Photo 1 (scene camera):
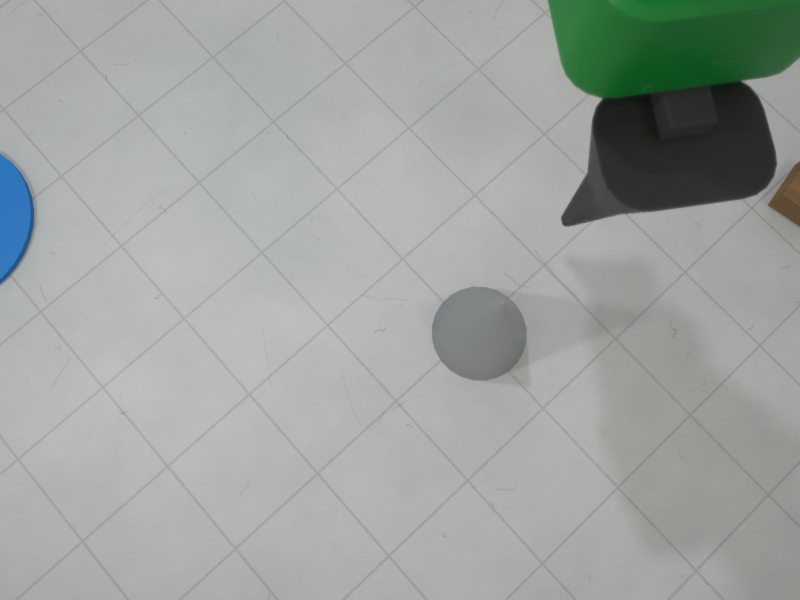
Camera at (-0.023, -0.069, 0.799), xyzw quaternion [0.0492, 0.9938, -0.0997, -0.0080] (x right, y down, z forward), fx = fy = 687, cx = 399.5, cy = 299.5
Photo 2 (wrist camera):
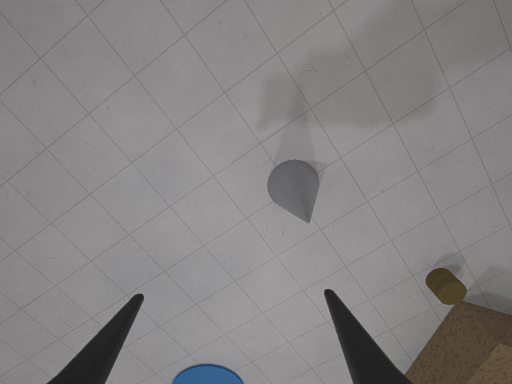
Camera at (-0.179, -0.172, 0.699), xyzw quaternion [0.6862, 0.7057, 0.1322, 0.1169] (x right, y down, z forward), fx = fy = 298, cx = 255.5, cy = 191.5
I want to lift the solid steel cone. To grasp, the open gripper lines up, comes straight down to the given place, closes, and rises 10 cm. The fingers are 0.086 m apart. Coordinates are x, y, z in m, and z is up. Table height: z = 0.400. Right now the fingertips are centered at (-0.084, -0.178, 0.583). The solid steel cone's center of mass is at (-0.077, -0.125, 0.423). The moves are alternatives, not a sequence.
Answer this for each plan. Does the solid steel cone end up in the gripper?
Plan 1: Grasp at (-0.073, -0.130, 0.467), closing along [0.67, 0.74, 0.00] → No.
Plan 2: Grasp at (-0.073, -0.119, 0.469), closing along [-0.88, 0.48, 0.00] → No.
